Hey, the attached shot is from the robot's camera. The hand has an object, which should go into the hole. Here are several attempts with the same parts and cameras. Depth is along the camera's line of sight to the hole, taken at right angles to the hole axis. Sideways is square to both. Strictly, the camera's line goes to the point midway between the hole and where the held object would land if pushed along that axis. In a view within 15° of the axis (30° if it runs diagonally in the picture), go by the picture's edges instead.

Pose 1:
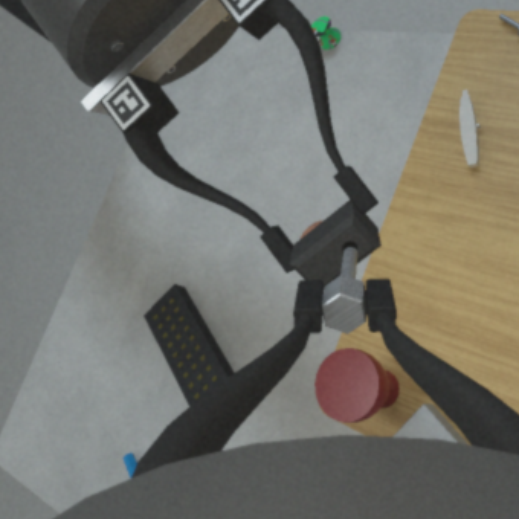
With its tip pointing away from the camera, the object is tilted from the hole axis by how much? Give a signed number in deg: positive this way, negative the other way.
-4
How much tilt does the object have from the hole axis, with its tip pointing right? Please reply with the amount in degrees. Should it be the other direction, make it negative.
4
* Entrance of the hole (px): (350, 249)

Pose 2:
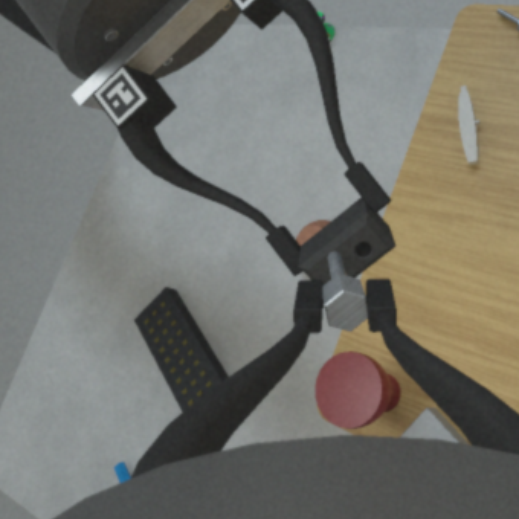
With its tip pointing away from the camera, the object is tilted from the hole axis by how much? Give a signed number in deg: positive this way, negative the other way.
-1
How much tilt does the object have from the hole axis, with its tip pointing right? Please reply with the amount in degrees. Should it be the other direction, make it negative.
-4
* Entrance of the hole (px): (363, 250)

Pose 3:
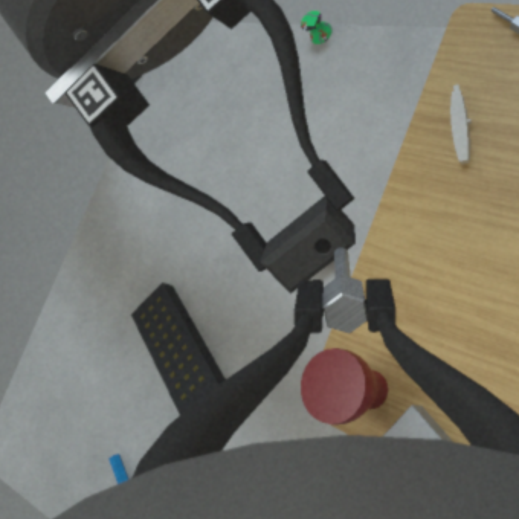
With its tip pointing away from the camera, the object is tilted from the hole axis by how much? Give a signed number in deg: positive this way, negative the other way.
-3
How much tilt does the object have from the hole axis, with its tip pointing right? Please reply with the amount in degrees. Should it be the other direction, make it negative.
-2
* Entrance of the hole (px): (323, 247)

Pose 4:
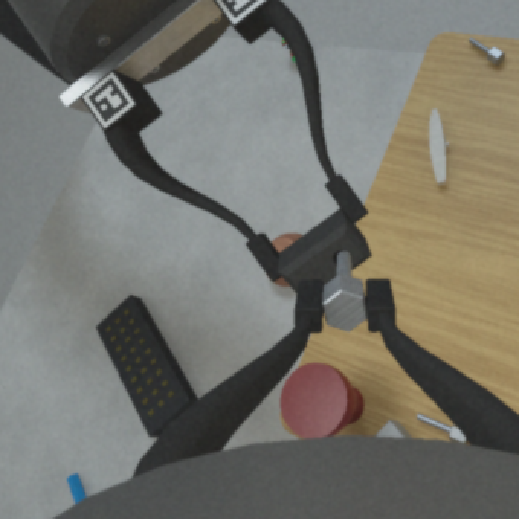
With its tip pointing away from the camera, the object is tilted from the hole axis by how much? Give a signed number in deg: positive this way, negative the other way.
-1
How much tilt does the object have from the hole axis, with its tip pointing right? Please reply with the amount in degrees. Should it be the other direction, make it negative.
5
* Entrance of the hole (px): (341, 258)

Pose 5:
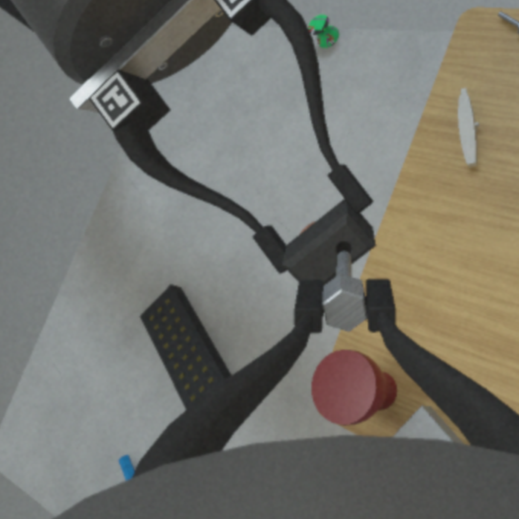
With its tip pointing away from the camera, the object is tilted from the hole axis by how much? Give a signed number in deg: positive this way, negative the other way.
0
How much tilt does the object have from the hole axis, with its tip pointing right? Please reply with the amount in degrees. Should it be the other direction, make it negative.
0
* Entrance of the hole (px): (344, 249)

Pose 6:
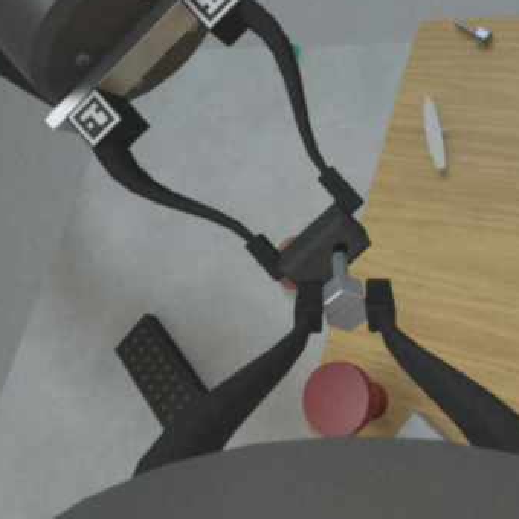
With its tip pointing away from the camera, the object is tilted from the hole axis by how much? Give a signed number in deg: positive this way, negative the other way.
-1
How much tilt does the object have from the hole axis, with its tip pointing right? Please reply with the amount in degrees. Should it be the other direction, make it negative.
2
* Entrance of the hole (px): (340, 250)

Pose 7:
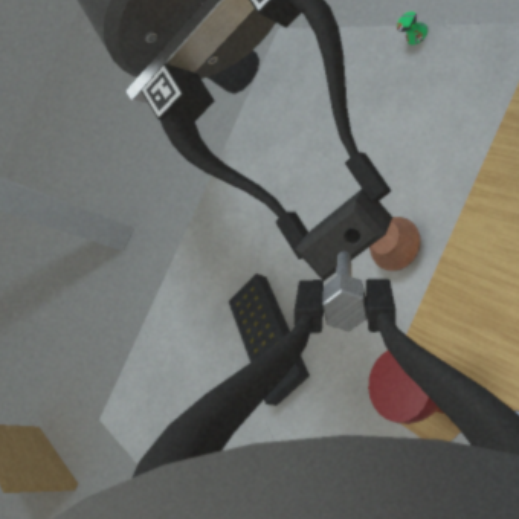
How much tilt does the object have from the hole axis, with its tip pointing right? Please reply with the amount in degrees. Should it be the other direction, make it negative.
-11
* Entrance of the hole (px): (352, 236)

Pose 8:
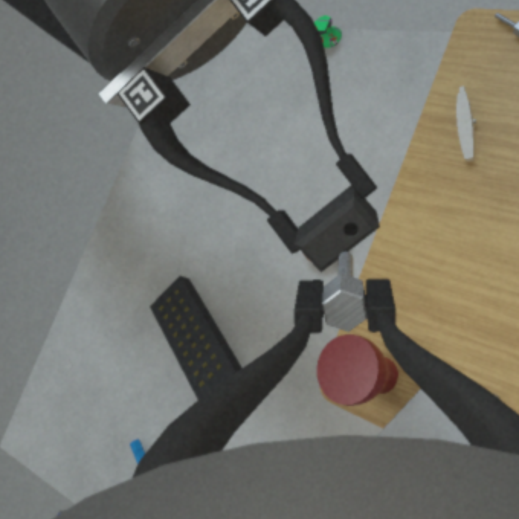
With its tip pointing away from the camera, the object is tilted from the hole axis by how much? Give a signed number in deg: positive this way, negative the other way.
0
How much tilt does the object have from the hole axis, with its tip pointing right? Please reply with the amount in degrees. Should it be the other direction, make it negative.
1
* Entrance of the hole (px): (351, 230)
